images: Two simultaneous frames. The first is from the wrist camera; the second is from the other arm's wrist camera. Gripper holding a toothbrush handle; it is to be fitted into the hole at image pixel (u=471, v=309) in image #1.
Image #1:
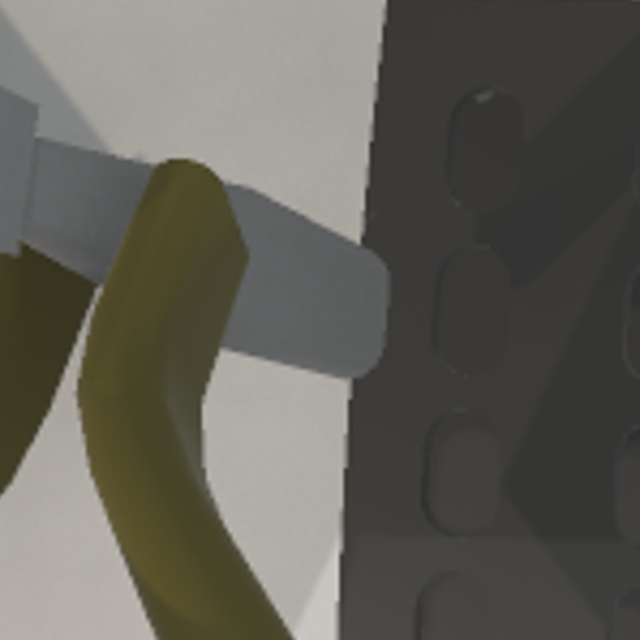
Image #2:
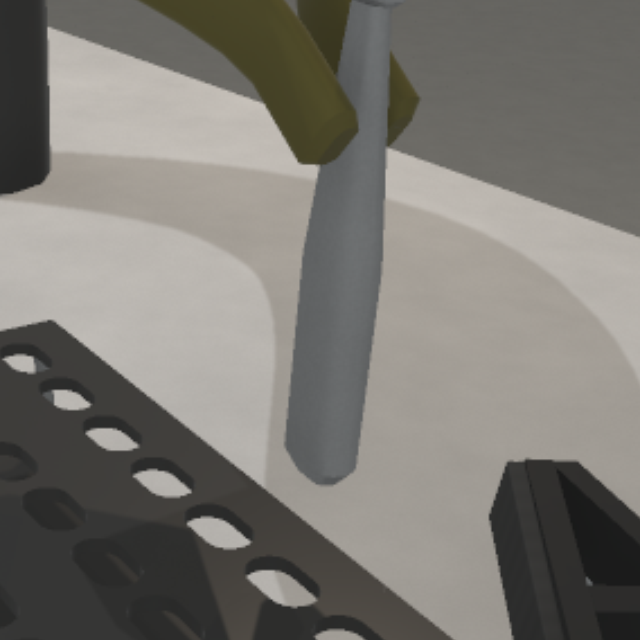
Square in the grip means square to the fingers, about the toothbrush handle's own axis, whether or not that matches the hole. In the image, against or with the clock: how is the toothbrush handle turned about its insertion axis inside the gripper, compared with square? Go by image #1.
with the clock

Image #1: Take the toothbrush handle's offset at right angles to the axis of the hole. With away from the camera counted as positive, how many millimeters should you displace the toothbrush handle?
-7.9 mm

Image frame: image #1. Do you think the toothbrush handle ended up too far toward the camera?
No

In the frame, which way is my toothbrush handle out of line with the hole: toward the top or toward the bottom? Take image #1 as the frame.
bottom

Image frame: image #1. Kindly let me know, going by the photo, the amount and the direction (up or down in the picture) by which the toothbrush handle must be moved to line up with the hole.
Up, 4.9 mm

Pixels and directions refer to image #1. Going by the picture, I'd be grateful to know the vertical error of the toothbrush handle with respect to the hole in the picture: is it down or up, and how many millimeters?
Down, 4.9 mm

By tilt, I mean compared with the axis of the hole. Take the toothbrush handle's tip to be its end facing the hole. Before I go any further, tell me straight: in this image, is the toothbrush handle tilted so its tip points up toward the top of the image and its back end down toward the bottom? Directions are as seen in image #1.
No

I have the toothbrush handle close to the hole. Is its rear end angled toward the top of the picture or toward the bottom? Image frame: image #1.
Top
